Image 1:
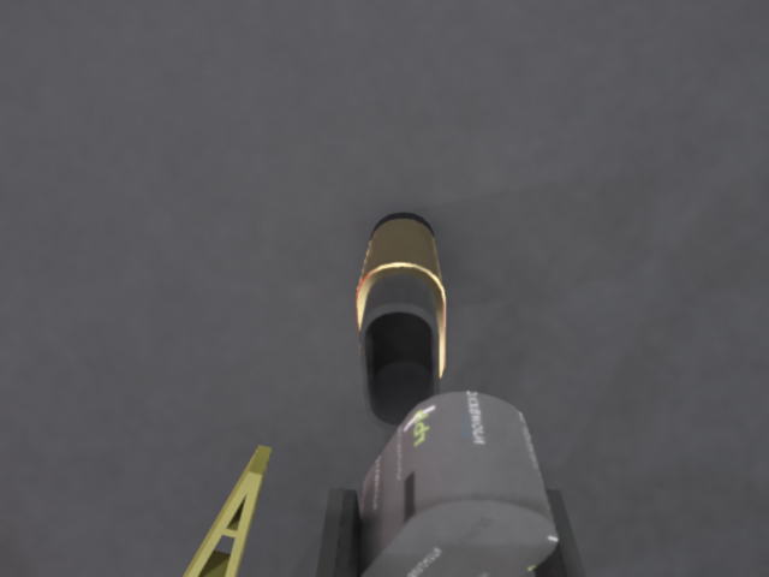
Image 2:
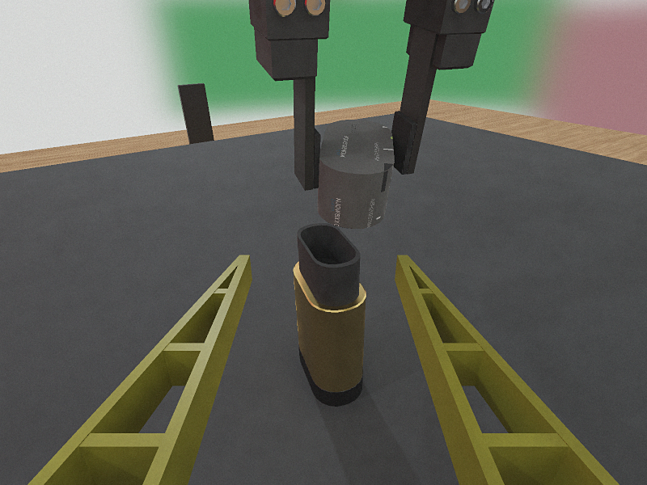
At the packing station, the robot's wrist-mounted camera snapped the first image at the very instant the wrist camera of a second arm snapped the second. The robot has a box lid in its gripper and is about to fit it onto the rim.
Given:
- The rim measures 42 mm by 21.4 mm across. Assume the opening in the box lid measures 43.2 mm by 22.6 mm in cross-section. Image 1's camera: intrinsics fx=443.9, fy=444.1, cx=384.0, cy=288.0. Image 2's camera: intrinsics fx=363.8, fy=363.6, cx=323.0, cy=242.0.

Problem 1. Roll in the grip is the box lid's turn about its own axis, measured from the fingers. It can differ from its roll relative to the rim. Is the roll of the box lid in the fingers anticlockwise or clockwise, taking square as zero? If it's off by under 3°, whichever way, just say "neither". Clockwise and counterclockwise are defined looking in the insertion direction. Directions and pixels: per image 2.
clockwise
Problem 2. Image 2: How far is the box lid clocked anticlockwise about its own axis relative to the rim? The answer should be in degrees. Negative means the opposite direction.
-26
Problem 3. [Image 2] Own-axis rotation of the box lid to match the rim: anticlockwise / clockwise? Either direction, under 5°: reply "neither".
anticlockwise
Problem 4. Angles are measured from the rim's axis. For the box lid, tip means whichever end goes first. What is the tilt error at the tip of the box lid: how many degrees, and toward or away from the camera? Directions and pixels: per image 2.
10° away from the camera
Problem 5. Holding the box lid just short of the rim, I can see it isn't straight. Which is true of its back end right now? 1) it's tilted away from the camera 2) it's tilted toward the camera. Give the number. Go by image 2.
2
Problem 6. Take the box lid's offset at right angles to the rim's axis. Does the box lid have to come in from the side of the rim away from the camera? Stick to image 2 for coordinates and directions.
No
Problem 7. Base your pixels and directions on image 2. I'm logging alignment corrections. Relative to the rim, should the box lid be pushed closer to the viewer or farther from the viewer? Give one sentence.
It should be pushed farther from the viewer.
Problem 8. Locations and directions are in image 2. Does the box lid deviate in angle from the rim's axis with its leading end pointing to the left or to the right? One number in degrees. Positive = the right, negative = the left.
-4
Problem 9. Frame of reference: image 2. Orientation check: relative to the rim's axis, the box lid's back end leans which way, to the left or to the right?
right
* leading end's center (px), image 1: (440, 460)
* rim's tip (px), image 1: (400, 372)
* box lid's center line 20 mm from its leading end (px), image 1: (446, 552)
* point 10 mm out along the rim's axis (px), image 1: (400, 394)
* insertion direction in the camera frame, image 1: [0.05, -0.39, 0.92]
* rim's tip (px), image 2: (326, 243)
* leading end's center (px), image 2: (352, 194)
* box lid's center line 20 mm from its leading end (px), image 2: (357, 150)
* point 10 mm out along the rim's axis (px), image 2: (326, 223)
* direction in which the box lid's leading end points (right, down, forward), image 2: [-0.04, 0.77, 0.64]
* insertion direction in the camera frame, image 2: [0.02, 0.87, 0.50]
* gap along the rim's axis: 25.1 mm
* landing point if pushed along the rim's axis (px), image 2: (351, 246)
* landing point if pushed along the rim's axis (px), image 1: (434, 393)
